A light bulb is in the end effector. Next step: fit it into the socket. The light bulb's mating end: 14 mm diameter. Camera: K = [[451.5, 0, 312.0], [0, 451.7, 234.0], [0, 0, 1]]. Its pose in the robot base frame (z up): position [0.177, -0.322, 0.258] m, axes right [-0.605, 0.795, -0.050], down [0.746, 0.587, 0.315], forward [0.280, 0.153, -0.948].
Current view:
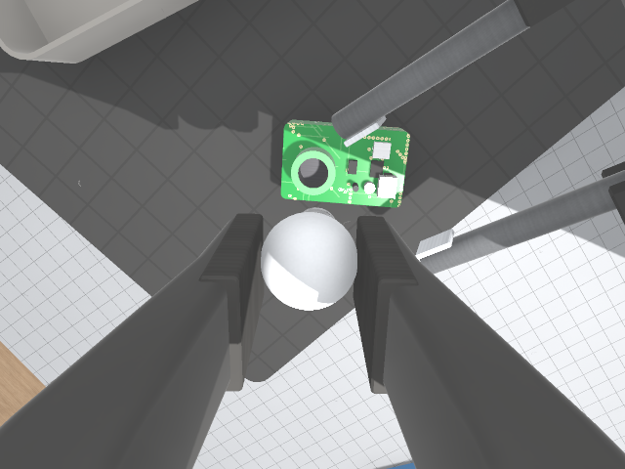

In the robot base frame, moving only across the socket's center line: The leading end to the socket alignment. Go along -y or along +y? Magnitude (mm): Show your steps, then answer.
Move right ≈ -5.1 mm, along [-0.61, 0.80, 0.00]
Move toward the bottom of the picture ≈ -2.7 mm, along [0.80, 0.61, 0.00]
y: -5.1 × 0.8 + -2.7 × 0.61 = -5.7 mm
So: 5.7 mm -y

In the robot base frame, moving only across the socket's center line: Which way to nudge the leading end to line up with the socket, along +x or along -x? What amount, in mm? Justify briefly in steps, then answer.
Move right ≈ -5.1 mm, along [-0.61, 0.80, 0.00]
Move toward the bottom of the picture ≈ -2.7 mm, along [0.80, 0.61, 0.00]
x: -5.1 × -0.61 + -2.7 × 0.8 = 1.0 mm
So: 1.0 mm +x

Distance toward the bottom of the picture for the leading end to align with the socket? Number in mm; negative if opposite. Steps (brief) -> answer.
Leading end at [316, 227], socket at [313, 173]
Gap along the axis ≈ 79.9 mm
Pushed straight in, it lands at [323, 178]
Its miss has a component of 5.4 px toward the bottom of the picture
Scale that way ≈ 2.0 px/mm
Offset = 5.4 / 2.0 = 2.7 mm
So: -2.7

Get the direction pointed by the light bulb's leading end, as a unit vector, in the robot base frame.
[-0.01, 0.02, -1.00]

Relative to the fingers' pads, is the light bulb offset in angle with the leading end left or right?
Right

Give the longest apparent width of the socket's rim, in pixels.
30

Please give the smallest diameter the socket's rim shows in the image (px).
30

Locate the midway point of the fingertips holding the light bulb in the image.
[309, 257]

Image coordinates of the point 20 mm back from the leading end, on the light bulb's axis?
[312, 247]

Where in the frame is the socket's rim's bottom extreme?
[313, 188]

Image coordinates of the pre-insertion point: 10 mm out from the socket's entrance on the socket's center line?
[312, 177]

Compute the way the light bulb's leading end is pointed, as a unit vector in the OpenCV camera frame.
[0.07, -0.31, 0.95]

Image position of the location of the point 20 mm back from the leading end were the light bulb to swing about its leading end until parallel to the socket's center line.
[313, 247]
